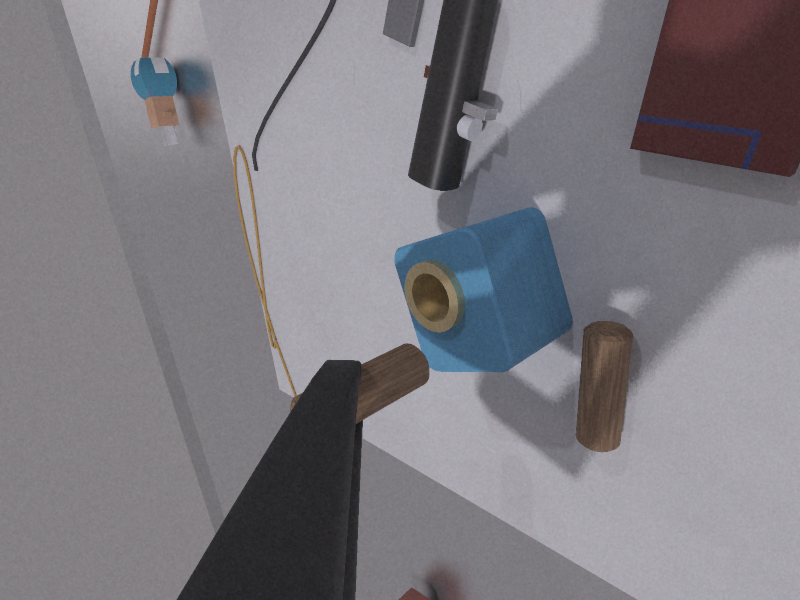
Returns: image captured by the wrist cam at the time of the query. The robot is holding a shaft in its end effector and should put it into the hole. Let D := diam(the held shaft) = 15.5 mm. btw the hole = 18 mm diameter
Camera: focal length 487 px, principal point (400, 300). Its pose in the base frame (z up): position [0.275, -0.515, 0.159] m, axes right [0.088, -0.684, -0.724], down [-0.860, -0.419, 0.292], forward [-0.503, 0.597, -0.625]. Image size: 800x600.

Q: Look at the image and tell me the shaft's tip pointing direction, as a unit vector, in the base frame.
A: [0.00, 0.00, -1.00]
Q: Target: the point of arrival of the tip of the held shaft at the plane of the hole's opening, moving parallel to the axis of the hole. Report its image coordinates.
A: (441, 349)
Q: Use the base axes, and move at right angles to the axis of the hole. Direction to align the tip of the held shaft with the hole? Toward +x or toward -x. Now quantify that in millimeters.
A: +x, 17.3 mm
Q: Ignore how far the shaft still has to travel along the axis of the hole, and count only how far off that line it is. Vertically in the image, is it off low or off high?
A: Low
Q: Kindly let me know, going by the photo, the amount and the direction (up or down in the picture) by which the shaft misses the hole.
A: Down, 18.4 mm
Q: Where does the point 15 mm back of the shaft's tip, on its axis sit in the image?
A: (383, 380)
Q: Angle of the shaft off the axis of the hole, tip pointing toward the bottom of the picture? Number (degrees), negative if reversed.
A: 0.1
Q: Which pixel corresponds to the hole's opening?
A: (430, 297)
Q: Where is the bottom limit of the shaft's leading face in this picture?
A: (424, 379)
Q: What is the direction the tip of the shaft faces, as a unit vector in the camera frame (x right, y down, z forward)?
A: [0.73, -0.29, 0.62]
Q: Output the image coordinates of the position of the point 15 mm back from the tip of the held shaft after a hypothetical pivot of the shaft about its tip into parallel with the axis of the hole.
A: (383, 380)
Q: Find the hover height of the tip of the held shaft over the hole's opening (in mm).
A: 13.2 mm
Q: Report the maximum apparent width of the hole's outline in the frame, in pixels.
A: 51 px
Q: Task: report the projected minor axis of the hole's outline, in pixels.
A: 34 px
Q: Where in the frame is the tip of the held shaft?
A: (416, 362)
